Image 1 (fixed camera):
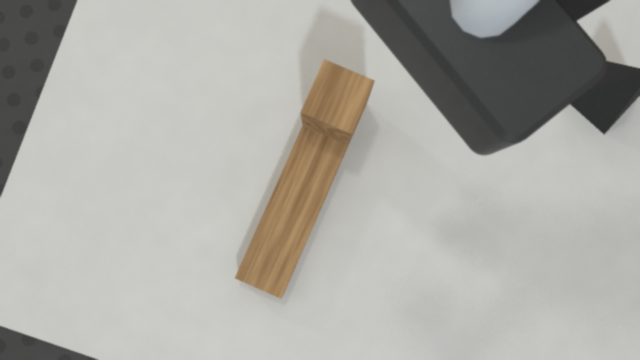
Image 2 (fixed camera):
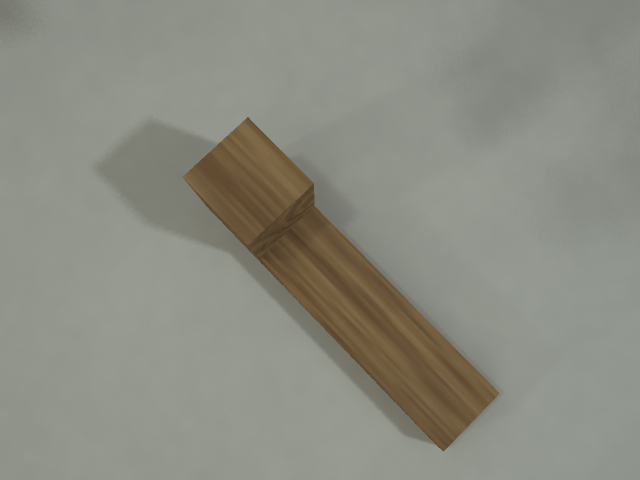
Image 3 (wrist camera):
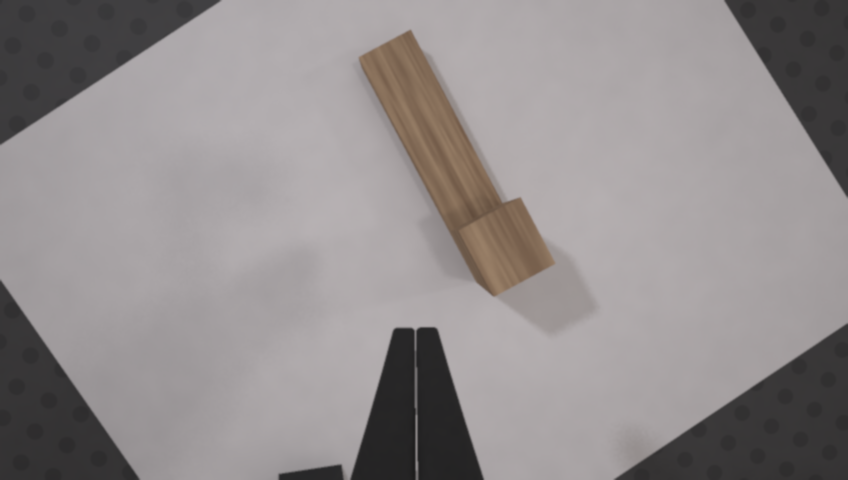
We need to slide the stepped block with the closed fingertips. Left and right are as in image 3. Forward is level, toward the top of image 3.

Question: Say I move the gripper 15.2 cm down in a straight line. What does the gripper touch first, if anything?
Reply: Nothing
